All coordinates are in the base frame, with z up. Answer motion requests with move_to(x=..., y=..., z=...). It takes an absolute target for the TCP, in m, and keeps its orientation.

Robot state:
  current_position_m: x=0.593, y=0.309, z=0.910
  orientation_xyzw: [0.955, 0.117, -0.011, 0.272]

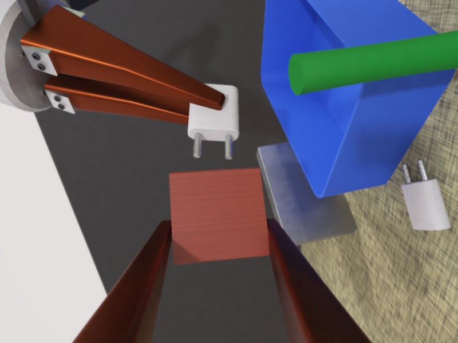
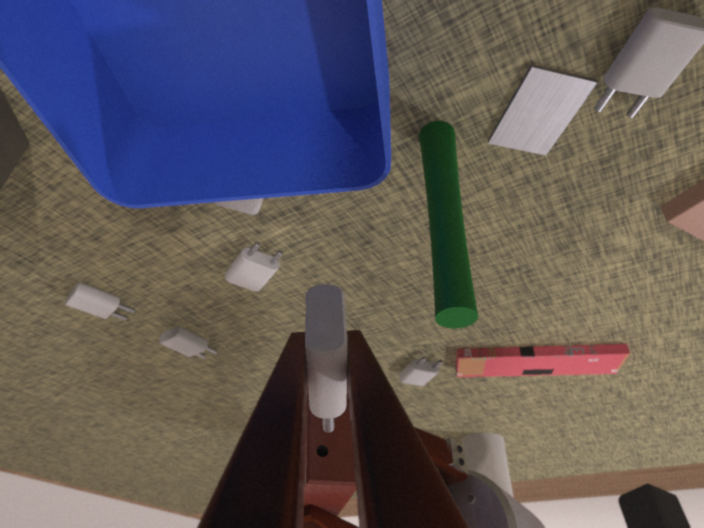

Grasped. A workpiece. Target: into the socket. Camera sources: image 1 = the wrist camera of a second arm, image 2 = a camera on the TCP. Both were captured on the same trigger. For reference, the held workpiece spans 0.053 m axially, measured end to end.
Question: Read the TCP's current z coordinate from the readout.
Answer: 0.910
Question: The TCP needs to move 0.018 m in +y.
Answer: move_to(x=0.593, y=0.327, z=0.910)
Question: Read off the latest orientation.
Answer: [0.955, 0.117, -0.011, 0.272]
